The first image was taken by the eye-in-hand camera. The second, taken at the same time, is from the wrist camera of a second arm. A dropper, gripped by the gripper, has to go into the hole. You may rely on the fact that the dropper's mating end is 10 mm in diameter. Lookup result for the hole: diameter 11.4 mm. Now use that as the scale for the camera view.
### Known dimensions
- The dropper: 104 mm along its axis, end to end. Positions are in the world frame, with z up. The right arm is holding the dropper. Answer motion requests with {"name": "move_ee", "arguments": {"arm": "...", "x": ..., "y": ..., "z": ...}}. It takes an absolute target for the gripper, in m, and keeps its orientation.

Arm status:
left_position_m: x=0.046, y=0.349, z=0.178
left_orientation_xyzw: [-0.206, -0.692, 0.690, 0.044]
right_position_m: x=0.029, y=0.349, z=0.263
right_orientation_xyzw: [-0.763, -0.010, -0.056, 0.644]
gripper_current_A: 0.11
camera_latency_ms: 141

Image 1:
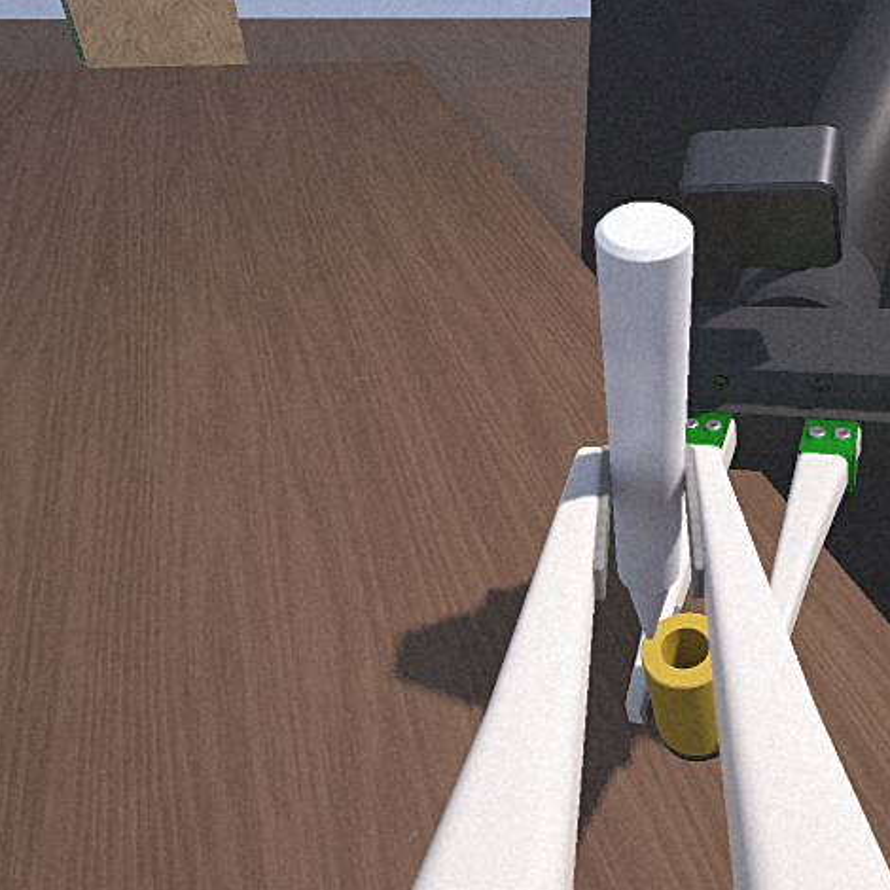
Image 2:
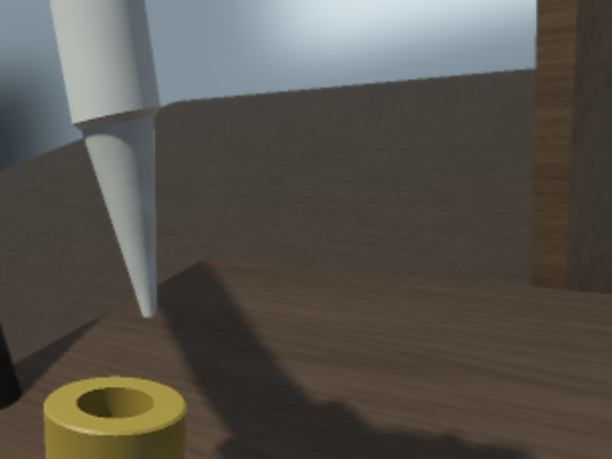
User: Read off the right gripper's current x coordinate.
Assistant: 0.029 m
